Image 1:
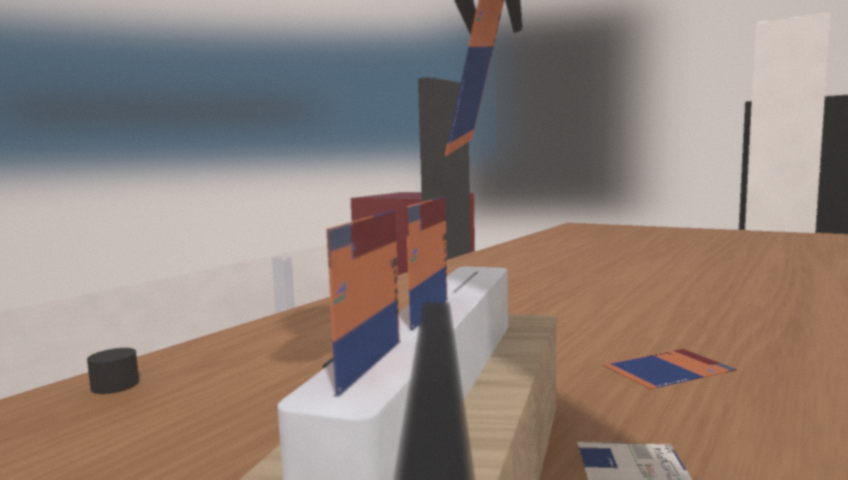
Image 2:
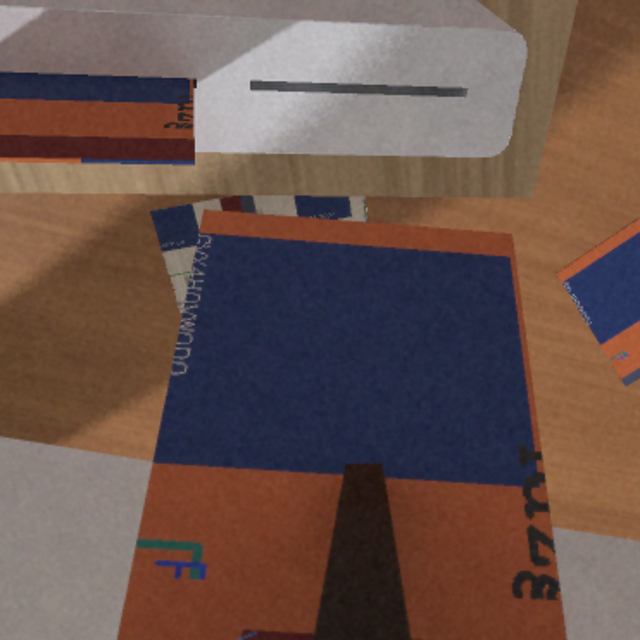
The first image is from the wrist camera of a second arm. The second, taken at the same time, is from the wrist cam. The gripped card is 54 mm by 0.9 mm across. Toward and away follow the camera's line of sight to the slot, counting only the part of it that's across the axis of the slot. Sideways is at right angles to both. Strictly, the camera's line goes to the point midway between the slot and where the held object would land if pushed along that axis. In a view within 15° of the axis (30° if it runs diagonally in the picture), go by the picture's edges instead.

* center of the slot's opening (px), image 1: (466, 281)
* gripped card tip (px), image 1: (459, 146)
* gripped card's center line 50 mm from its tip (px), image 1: (481, 49)
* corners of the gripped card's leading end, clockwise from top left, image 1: (445, 154), (470, 139), (471, 139), (447, 155)
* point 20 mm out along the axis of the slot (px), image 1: (466, 246)
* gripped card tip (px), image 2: (359, 222)
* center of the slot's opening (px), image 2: (361, 89)
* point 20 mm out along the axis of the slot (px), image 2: (375, 115)
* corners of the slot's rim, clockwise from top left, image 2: (250, 80), (467, 87), (466, 97), (250, 90)
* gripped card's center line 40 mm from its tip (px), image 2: (353, 408)
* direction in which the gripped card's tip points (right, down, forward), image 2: [0.03, -0.81, 0.58]
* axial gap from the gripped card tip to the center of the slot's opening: 76 mm
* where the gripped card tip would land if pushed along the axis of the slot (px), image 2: (308, 91)
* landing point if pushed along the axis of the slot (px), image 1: (462, 286)
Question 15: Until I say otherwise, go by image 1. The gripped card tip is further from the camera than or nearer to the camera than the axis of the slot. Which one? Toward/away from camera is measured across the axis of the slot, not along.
nearer
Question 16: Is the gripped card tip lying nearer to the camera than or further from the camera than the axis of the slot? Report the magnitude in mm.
nearer, 13 mm
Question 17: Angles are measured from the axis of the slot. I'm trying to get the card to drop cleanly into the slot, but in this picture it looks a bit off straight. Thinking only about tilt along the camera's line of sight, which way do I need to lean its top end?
Away from the camera
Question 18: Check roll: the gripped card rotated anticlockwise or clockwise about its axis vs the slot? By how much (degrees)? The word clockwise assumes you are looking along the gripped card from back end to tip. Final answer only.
anticlockwise, 1 deg
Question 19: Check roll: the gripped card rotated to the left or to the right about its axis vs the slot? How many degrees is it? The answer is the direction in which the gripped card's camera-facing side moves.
right, 1 deg
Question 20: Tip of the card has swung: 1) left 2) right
1
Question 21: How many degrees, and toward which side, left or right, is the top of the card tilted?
14 degrees, right
